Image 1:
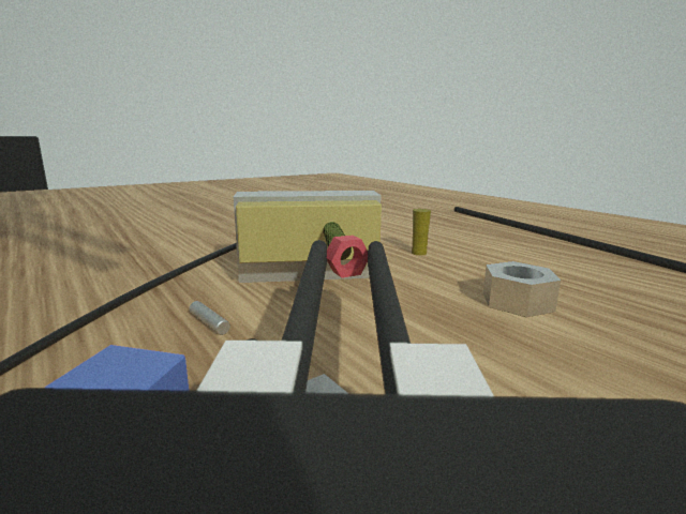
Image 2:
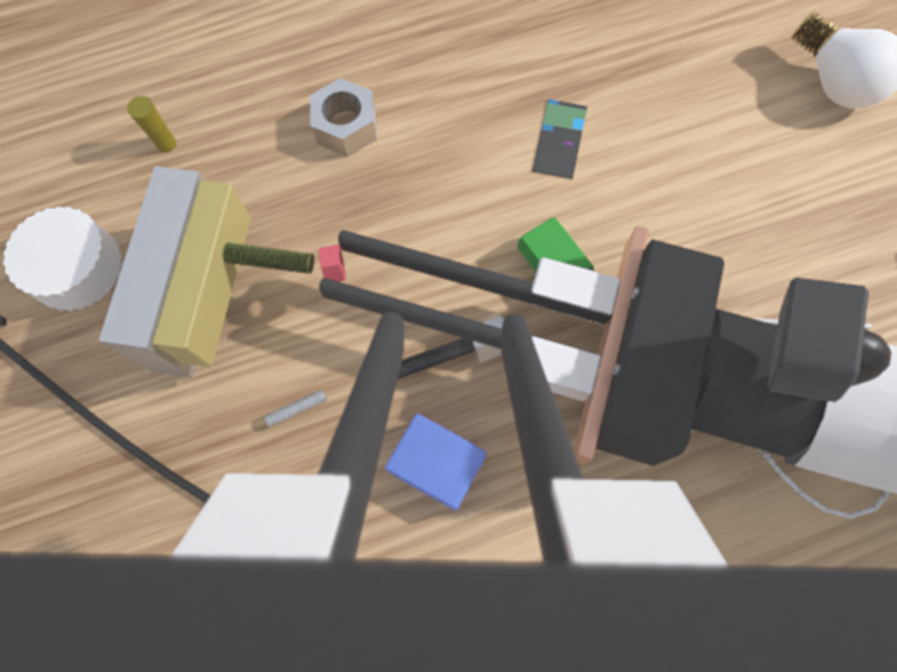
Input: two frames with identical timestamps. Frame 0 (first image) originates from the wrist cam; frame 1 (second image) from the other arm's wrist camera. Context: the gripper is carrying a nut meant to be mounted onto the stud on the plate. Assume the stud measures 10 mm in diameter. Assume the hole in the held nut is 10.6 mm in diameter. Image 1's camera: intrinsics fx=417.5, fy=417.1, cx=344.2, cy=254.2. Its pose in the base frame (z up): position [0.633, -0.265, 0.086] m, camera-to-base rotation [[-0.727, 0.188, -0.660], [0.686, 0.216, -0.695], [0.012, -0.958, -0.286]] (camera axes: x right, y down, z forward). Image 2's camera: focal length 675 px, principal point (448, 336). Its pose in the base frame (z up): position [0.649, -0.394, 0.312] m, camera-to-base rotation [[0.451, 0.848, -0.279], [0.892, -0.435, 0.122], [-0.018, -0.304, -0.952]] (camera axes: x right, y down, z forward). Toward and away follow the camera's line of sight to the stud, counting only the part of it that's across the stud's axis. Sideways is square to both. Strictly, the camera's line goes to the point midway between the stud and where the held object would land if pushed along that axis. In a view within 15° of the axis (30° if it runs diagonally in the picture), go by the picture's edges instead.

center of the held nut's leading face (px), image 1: (342, 253)
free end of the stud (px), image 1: (341, 250)
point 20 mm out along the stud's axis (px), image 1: (347, 263)
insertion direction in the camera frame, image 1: [-0.14, -0.28, 0.95]
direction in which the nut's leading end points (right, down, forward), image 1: [-0.44, -0.24, 0.86]
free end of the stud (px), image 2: (311, 263)
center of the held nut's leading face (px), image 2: (323, 265)
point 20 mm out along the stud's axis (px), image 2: (355, 269)
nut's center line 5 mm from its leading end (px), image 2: (334, 263)
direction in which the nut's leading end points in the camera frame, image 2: [-0.99, 0.17, -0.02]
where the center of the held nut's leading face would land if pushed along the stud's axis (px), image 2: (311, 263)
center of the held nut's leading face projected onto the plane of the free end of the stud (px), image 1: (341, 250)

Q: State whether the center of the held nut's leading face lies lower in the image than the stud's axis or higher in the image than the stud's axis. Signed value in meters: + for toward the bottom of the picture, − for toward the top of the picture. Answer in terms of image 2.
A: 0.000

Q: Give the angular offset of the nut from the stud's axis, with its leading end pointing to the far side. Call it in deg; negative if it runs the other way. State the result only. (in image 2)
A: -6

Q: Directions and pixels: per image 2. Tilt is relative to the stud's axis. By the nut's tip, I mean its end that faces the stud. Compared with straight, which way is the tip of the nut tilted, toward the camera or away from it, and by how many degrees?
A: Toward the camera, 6°

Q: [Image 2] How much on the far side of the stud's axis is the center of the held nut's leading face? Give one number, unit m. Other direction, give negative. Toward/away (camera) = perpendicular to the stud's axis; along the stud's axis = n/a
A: 0.000
